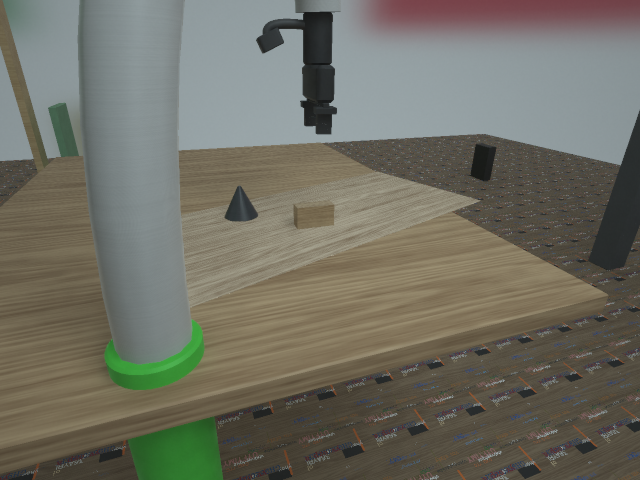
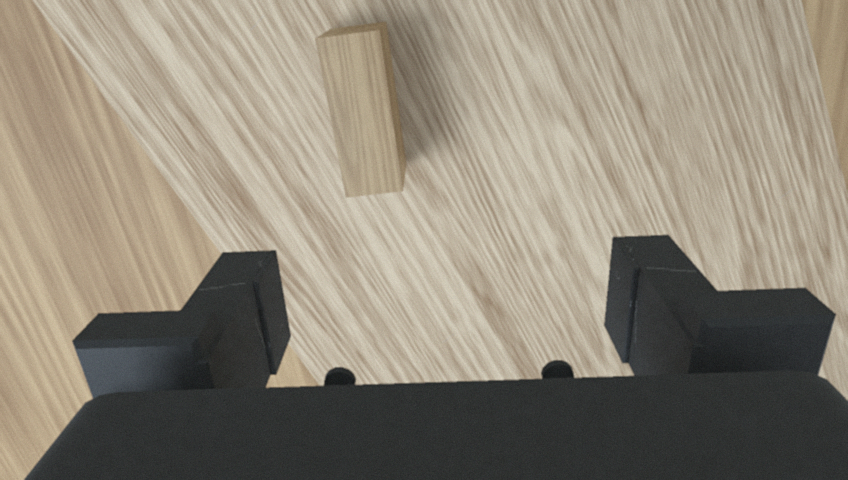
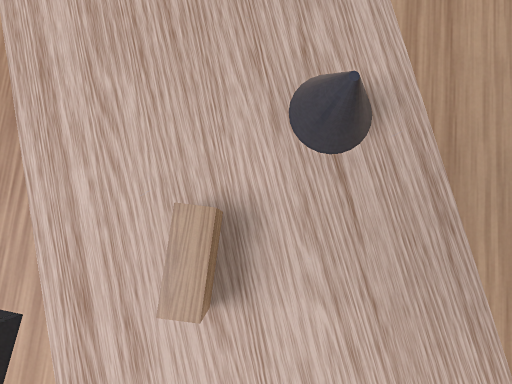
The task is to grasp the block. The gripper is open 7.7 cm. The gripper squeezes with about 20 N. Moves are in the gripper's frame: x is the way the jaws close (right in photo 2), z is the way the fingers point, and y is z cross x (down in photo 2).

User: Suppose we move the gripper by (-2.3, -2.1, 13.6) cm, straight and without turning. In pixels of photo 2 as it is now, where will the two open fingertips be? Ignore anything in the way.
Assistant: (295, 95) and (472, 86)

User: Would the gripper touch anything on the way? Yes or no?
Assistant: No

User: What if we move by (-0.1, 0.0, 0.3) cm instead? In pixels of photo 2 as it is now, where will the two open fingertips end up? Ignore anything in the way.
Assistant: (284, 288) and (602, 277)

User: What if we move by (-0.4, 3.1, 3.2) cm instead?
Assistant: (310, 329) and (559, 320)

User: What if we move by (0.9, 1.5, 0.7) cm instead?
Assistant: (333, 328) and (631, 317)

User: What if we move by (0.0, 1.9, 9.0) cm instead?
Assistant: (343, 220) and (540, 212)
